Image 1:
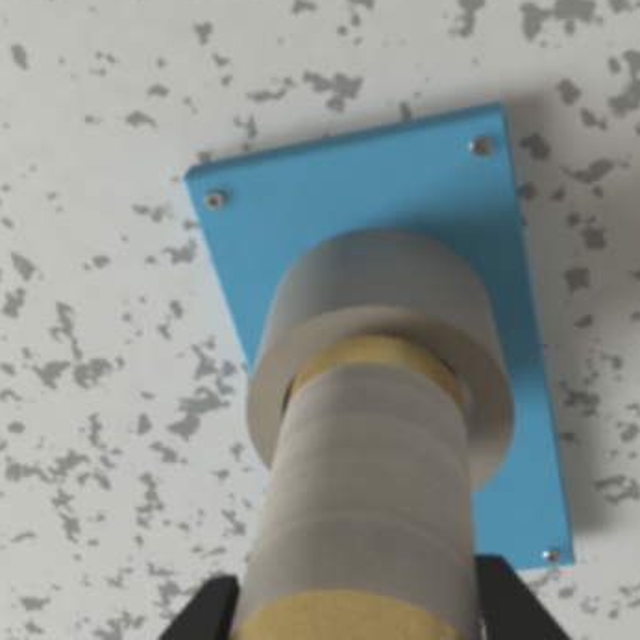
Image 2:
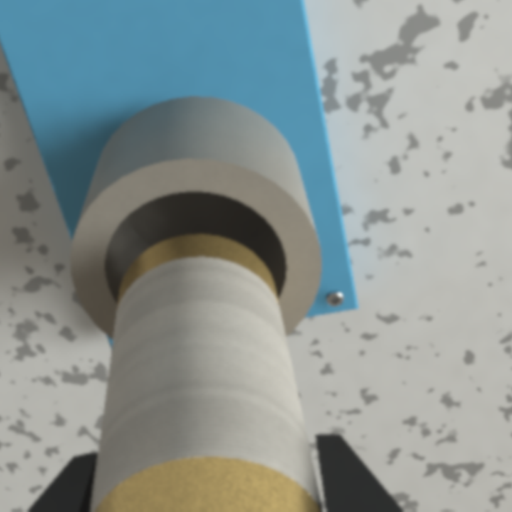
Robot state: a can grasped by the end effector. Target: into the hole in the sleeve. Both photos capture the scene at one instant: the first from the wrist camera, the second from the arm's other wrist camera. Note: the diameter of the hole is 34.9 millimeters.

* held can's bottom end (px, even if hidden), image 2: [197, 294]
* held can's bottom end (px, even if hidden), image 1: [376, 400]
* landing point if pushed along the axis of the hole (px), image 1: [376, 398]
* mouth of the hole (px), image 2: [195, 270]
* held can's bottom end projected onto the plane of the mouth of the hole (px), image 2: [197, 292]
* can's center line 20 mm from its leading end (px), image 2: [200, 371]
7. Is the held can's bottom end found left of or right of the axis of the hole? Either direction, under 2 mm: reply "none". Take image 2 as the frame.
none
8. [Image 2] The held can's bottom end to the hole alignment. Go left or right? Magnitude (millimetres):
0 mm
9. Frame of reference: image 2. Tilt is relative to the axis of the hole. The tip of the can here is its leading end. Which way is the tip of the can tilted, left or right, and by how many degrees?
Left, 2 degrees
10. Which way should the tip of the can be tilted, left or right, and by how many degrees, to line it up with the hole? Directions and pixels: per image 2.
Right, 2 degrees
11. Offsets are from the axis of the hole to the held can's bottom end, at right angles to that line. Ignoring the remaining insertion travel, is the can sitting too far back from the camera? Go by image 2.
Yes.
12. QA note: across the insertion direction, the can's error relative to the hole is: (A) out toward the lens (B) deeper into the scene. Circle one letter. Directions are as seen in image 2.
B
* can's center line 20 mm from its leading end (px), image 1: [369, 487]
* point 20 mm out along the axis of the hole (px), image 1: [376, 509]
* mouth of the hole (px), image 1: [378, 421]
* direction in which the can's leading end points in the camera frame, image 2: [-0.01, -0.38, 0.93]
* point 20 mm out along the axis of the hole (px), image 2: [193, 345]
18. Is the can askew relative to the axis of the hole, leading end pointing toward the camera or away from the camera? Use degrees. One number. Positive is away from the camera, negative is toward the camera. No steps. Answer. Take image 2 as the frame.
1
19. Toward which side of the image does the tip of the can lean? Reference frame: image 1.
Right
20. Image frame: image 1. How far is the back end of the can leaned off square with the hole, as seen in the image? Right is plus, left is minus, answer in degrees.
-2°
